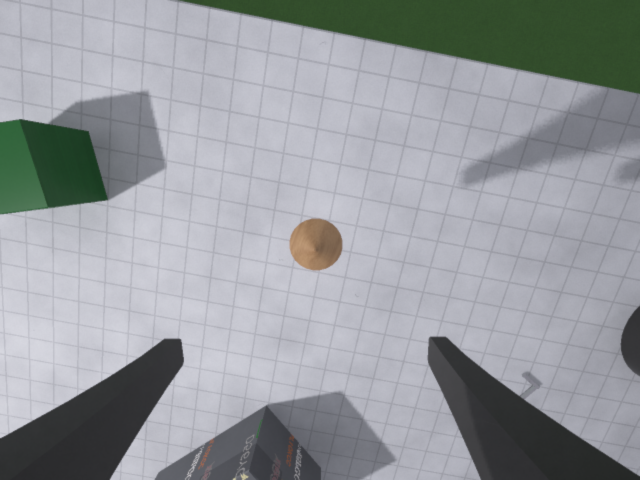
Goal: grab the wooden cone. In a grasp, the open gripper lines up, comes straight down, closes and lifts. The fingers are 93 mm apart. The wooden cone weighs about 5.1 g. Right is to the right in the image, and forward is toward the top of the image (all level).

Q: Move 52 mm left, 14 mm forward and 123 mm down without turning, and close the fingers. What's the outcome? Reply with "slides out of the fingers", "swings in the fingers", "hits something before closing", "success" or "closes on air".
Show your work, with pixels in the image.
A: Open fingertips: [188, 242] and [308, 240]
Their height above the table: 10 mm
Way in: a finger hits the wooden cone at [314, 247].
Answer: hits something before closing

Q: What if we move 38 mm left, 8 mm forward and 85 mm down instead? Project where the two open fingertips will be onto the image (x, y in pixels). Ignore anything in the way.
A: [185, 263] and [327, 261]

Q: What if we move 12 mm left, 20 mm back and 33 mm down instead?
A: [194, 347] and [379, 346]
